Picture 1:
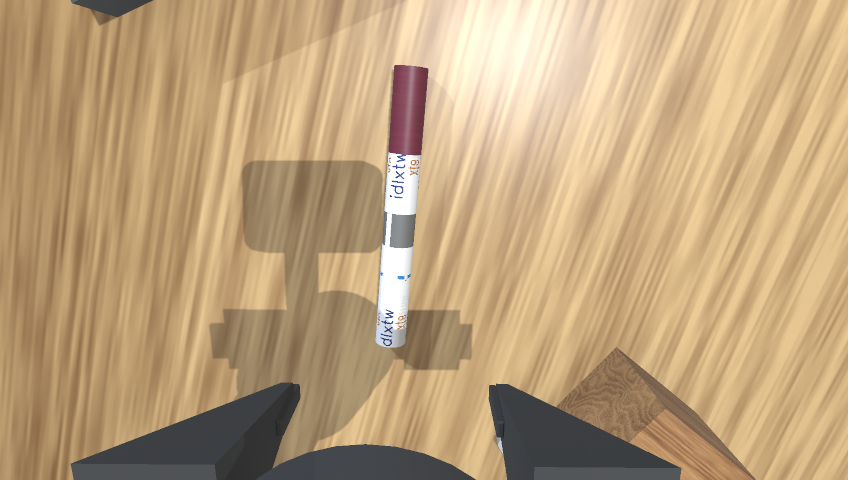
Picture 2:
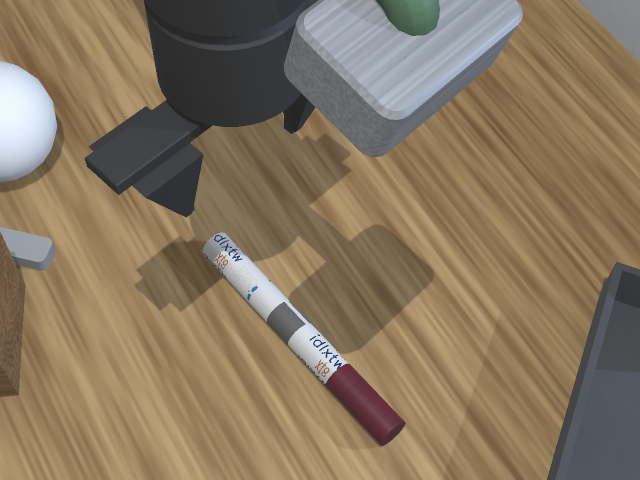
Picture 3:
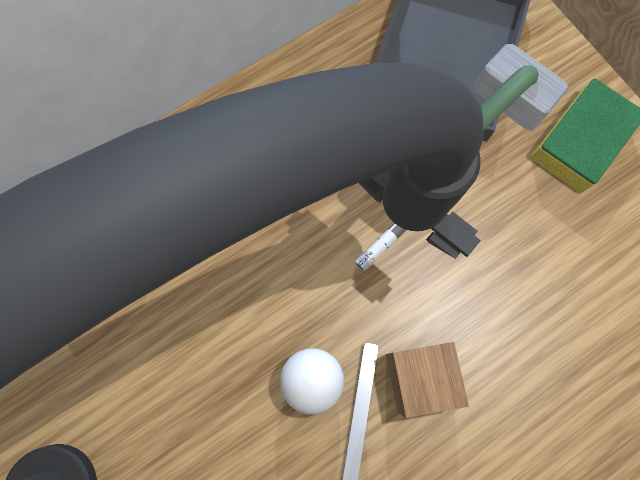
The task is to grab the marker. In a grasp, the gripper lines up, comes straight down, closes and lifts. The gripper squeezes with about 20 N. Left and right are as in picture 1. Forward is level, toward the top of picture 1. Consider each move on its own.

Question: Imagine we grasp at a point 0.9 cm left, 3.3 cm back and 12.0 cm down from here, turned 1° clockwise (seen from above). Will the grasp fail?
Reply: No.

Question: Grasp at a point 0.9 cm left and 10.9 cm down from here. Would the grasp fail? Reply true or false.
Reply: true

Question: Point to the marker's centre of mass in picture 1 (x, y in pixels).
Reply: [400, 212]

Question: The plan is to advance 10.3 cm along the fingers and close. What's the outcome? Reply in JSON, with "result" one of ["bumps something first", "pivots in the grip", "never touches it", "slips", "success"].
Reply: {"result": "never touches it"}

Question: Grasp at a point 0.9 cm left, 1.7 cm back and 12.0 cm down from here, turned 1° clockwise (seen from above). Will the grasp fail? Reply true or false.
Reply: false

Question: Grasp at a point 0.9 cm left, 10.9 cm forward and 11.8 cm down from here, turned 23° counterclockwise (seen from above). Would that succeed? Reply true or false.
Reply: false

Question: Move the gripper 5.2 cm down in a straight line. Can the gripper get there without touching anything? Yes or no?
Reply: Yes

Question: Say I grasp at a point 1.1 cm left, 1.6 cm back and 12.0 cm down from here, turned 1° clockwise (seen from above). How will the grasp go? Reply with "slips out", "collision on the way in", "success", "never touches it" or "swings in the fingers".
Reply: success

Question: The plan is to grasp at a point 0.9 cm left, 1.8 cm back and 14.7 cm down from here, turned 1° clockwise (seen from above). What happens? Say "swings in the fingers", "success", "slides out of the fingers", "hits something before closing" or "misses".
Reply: hits something before closing

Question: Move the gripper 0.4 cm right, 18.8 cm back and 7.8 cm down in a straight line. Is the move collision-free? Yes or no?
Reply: No

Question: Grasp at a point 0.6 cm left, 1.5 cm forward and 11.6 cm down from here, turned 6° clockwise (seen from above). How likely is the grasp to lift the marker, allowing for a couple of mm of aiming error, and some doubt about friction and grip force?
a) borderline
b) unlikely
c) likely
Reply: c
